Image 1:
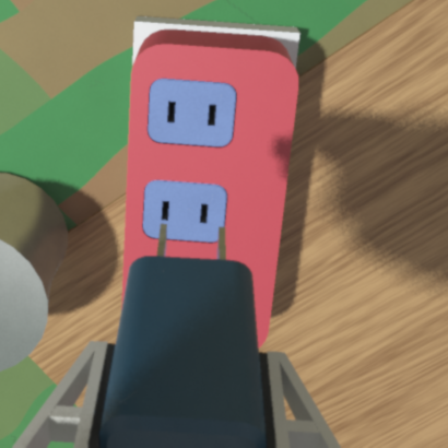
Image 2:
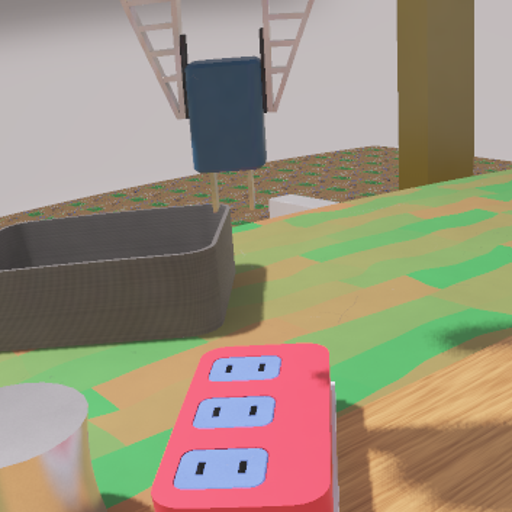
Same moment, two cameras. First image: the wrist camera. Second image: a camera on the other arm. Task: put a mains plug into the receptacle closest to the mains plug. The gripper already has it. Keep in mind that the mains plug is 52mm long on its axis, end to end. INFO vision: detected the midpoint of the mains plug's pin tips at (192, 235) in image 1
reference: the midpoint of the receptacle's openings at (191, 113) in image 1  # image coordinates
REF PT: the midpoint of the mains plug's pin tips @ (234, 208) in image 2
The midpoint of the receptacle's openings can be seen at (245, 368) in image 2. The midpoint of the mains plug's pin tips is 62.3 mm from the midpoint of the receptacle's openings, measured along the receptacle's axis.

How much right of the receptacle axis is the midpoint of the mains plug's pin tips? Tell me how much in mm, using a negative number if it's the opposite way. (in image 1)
+2
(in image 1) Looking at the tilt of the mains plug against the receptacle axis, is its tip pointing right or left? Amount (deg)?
0°
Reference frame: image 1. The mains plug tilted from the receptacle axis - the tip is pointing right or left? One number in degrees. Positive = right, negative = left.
0
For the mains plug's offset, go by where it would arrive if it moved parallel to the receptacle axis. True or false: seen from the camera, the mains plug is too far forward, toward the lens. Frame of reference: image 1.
False
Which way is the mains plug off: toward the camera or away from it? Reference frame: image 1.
Away from the camera, 4 mm.
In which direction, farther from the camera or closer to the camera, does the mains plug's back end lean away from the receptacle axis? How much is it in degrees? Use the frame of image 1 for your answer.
6° farther
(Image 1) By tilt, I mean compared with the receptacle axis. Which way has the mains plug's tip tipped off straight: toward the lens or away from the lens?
Toward the lens, by 6°.
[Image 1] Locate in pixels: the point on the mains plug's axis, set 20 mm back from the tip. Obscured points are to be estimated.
(189, 303)
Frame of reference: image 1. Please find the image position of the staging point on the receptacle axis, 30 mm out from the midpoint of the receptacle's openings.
(188, 155)
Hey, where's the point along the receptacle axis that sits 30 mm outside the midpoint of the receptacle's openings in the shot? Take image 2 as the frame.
(237, 293)
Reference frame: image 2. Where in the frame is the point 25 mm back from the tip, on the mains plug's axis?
(228, 138)
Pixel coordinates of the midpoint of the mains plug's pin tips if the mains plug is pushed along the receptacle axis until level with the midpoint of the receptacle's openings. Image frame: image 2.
(249, 372)
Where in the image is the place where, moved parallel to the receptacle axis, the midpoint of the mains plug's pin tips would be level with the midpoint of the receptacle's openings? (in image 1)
(197, 125)
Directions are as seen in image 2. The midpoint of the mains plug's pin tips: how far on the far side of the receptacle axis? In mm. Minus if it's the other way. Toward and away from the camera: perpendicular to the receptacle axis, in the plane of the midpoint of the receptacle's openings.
-4
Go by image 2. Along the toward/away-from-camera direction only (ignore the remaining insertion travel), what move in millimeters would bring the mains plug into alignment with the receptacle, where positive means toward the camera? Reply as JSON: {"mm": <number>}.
{"mm": -4}
